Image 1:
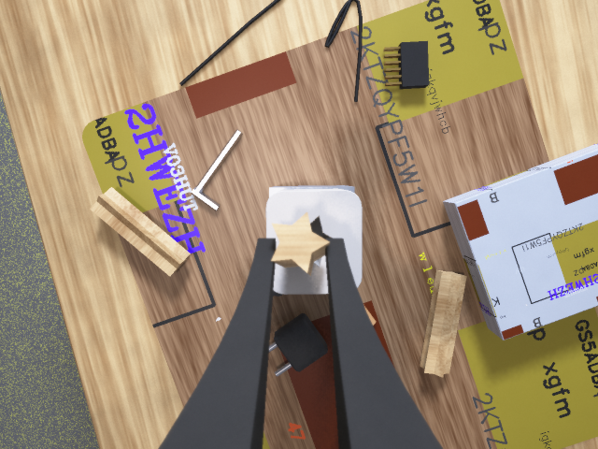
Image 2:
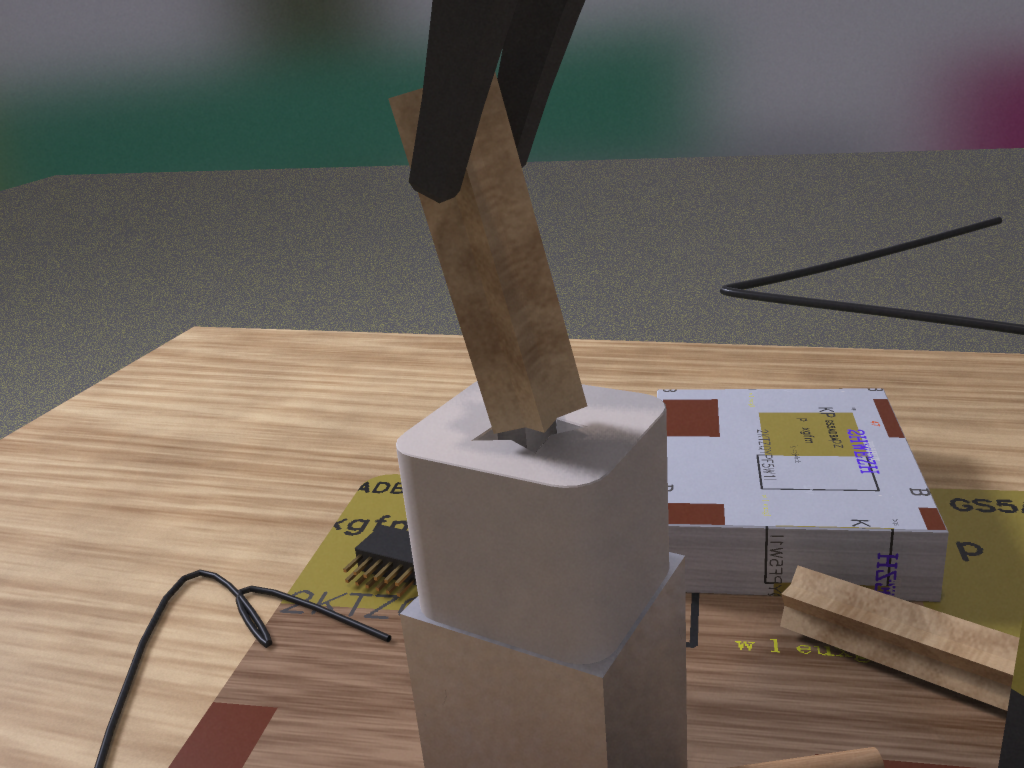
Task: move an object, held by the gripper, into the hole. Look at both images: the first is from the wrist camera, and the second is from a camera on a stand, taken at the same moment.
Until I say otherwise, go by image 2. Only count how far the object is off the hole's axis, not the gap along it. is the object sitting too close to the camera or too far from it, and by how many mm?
too close to the camera, 6.3 mm

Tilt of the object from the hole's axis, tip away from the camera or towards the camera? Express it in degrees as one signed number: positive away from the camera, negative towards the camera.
-4

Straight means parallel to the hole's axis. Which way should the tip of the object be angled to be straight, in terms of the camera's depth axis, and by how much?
Away from the camera, 4°

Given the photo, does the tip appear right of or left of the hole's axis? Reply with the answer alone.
right

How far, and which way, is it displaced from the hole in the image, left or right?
2.9 mm right

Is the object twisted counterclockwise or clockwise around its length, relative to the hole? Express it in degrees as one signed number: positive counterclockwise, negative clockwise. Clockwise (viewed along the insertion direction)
-1

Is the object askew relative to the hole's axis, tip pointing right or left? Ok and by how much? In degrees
11° right

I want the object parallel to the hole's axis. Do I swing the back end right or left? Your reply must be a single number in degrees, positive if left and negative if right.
-11
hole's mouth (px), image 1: (310, 241)
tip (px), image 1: (303, 254)
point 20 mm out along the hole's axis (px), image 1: (311, 246)
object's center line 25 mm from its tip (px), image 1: (302, 251)
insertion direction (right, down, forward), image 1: [0.00, -0.08, 1.00]
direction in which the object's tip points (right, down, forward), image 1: [0.04, 0.13, 0.99]
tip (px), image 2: (539, 414)
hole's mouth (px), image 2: (527, 425)
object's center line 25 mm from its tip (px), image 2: (509, 314)
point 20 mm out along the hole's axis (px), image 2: (520, 348)
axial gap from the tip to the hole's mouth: 5.5 mm
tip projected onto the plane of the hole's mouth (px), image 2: (540, 436)
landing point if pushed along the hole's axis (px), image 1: (303, 252)
